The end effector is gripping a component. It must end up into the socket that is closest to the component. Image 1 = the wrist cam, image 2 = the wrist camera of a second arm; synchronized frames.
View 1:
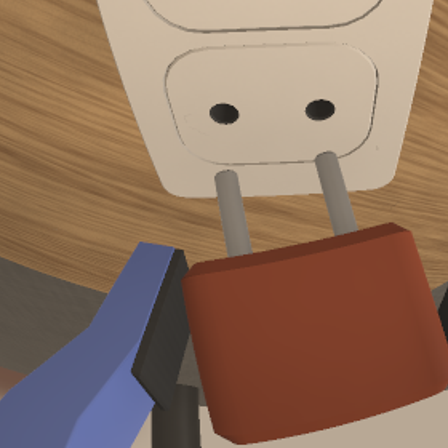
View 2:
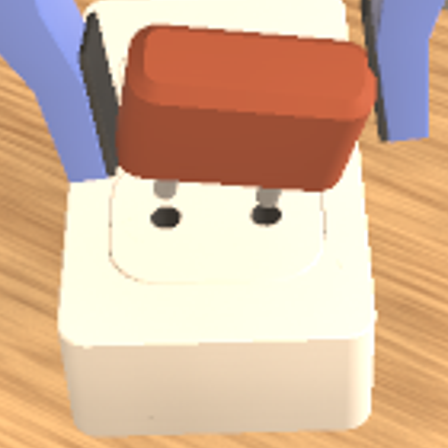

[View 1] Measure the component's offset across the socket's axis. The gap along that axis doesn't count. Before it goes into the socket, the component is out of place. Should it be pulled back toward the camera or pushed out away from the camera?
Pulled back

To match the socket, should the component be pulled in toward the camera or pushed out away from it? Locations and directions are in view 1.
Pulled in

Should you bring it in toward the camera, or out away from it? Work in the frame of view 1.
In toward the camera

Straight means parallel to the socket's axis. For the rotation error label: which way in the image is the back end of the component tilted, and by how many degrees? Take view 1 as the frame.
Right, 10.3°

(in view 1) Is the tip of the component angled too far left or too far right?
Too far left

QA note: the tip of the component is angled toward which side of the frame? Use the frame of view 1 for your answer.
Left

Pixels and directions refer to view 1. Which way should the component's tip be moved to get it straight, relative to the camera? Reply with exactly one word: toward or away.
away

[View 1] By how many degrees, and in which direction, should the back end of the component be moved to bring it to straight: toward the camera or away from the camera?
16.8°, toward the camera
